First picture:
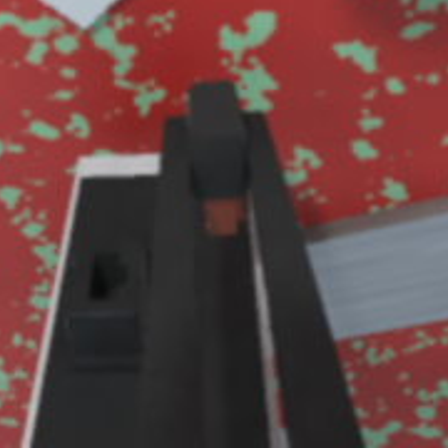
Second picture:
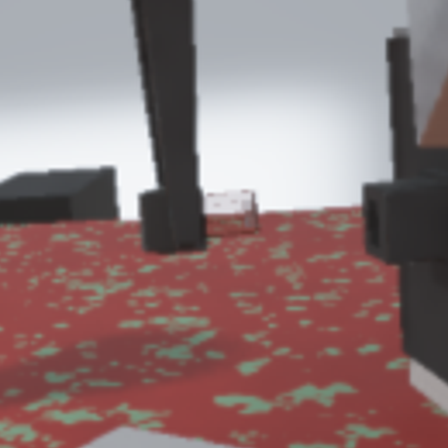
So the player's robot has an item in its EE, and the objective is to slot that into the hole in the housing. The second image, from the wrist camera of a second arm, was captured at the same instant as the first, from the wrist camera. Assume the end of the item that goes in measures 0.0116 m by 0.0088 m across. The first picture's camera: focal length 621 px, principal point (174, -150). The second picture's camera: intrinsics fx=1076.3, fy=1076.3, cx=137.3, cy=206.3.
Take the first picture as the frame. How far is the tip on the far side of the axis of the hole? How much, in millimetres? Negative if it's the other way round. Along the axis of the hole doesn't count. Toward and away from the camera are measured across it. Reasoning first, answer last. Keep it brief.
The first picture: tip at (220, 212), hole at (104, 275)
The second picture: tip at (255, 210), hole at (374, 223)
Let g be the gap along the axis, d the offset away from the first picture's camera, and s the offset to the right in the first picture
s ≈ 29.6 mm
In the first picture it looks 5.3 mm out along the axis: 0.57 g + 0.81 d - 0.11 s = 5.3
In the second picture it looks 31.4 mm out along the axis: 0.95 g + 0.01 d + 0.32 s = 31.4
Solving: g = 23.1 mm, d = -5.7 mm
Answer: -5.7
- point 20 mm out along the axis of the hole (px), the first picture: (96, 219)
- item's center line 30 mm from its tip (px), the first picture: (214, 114)
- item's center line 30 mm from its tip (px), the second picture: (148, 222)
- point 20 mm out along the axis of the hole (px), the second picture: (296, 231)
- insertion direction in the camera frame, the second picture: [0.99, -0.10, 0.11]
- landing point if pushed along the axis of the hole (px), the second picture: (337, 202)
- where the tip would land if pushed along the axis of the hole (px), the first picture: (223, 278)
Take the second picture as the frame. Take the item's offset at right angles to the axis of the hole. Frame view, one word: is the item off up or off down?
up
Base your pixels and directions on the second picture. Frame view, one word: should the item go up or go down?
down
